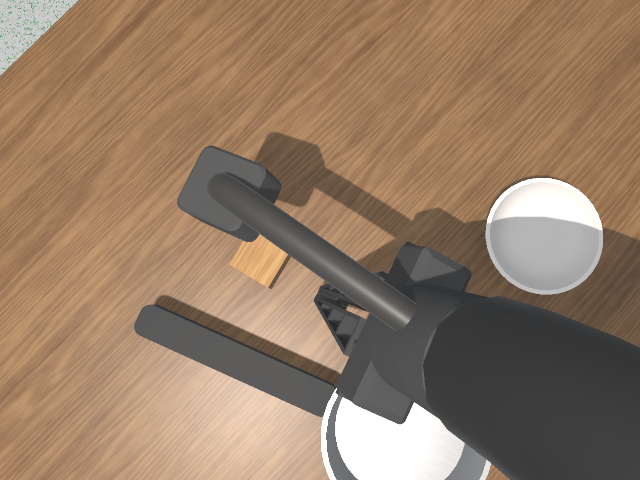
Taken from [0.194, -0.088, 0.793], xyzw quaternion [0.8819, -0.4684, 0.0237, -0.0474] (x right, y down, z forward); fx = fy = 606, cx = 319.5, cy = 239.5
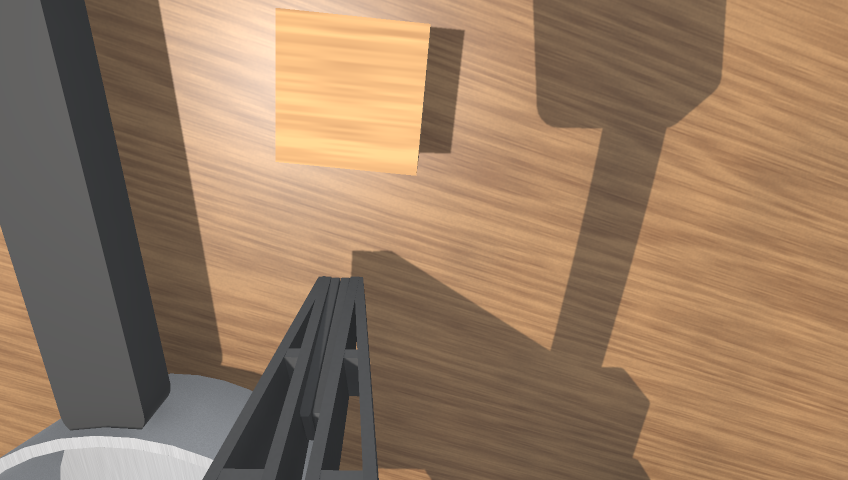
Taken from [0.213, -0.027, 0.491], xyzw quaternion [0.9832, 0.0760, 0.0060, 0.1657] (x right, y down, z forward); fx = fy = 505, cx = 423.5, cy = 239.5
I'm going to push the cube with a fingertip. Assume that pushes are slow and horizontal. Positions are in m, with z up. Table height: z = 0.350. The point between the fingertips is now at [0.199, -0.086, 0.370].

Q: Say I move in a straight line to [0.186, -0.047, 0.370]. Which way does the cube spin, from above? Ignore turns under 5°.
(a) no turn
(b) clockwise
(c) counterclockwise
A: b

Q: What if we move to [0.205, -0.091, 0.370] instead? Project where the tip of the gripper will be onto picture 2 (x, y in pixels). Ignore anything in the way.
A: [361, 309]

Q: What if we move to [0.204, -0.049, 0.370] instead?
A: [377, 156]
